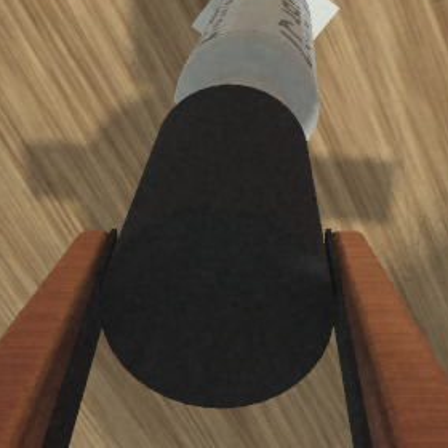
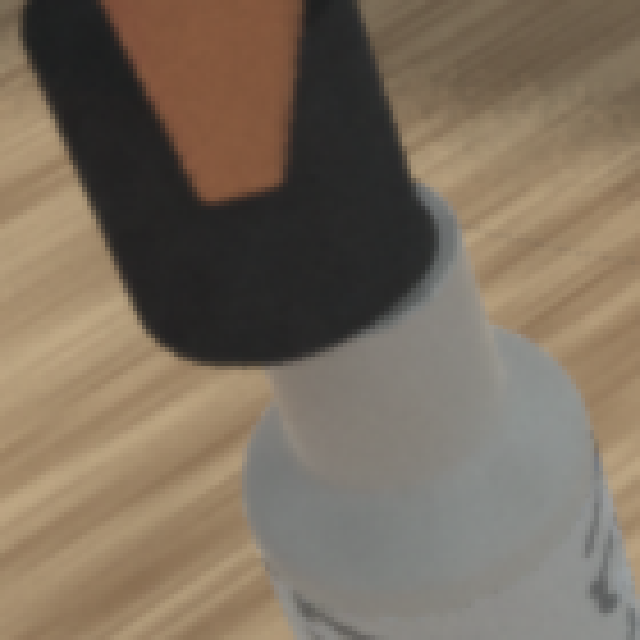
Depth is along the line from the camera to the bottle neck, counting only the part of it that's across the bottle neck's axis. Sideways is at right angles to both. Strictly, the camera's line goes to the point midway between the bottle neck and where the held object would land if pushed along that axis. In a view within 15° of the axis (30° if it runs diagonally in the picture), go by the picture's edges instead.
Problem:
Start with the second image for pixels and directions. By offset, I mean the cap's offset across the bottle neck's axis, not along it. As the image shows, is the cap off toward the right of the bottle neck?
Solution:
No
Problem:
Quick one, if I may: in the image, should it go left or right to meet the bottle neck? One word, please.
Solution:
right
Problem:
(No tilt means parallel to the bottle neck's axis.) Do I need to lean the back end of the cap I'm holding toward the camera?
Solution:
Yes.
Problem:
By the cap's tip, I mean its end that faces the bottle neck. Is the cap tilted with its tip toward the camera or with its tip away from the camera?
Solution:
It's tilted 4° with its tip toward the camera.
